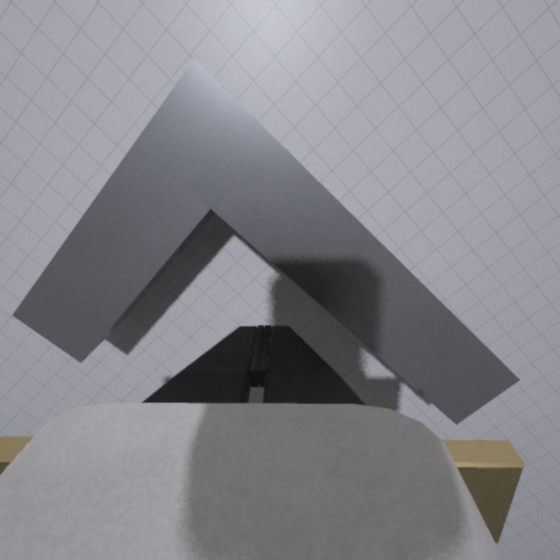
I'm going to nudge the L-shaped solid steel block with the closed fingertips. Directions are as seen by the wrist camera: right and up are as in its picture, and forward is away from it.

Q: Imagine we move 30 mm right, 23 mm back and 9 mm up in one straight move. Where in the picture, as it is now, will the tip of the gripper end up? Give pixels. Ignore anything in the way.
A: [362, 314]

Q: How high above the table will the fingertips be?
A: 48 mm

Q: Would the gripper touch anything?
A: No

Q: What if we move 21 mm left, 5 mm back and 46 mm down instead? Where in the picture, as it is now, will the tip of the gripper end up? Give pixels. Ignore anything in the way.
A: [204, 465]
